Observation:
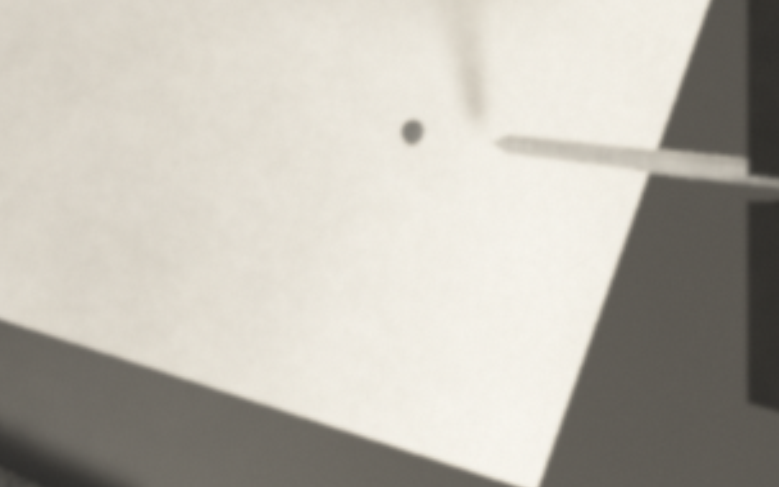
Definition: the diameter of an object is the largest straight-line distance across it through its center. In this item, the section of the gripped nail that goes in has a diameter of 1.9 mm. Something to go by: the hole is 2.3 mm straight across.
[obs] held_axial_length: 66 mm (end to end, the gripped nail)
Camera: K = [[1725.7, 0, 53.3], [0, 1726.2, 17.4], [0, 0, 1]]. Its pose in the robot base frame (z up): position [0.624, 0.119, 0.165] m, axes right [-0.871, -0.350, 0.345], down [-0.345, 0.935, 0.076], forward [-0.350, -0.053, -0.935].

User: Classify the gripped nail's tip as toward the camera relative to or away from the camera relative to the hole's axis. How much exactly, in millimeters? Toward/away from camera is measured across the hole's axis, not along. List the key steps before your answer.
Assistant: Leading end at (492, 142), hole at (413, 131)
Gap along the axis ≈ 1.7 mm
Pushed straight in, it lands at (481, 139)
Its miss has a component of 67.9 px away from the camera
Scale that way ≈ 9.59 px/mm
Offset = 67.9 / 9.59 = 7.1 mm
So: Away, 7.1 mm
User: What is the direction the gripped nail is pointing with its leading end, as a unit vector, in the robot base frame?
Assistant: [-0.02, 0.07, -1.00]
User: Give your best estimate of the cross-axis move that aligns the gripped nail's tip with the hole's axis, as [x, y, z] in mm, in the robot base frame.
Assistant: [6.9, 1.6, 0.0]
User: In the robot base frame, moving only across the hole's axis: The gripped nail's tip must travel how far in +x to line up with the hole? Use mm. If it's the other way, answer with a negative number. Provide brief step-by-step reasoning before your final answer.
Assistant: Move down in the image ≈ 0.8 mm, along [-0.12, 0.99, 0.00]
Move away from the camera ≈ -7.1 mm, along [-0.99, -0.12, 0.00]
x: 0.8 × -0.12 + -7.1 × -0.99 = 6.9 mm
So: 6.9
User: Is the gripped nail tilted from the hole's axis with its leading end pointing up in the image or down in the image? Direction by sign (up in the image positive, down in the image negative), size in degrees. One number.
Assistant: -4
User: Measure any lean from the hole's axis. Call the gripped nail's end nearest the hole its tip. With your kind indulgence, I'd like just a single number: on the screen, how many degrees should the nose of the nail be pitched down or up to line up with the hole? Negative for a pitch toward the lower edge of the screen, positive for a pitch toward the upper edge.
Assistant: +4°
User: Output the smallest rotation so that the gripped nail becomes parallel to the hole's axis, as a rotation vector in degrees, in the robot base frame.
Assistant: [-4, -1, 0]
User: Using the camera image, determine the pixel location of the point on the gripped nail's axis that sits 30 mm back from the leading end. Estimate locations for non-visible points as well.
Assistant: (735, 170)
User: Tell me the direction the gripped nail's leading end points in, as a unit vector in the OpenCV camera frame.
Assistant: [-0.35, 0.00, 0.94]
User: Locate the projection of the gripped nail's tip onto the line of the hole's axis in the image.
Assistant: (424, 134)
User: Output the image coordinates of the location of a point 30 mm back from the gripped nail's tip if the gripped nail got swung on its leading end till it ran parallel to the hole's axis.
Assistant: (734, 202)
